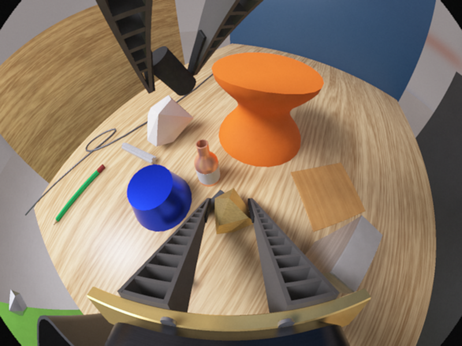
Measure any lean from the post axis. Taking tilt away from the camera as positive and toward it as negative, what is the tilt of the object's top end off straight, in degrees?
-18.9°
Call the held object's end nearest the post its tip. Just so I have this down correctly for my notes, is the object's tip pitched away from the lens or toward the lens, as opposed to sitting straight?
Away
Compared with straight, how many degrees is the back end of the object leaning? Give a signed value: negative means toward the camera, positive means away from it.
-18.9°
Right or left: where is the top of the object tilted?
left
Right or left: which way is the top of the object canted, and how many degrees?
Left, 24.0 degrees
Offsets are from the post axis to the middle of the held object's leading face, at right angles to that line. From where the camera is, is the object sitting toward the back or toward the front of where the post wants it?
back
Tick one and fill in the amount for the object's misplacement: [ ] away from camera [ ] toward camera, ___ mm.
Away from camera, 4.6 mm
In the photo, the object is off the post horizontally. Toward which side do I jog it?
The right side
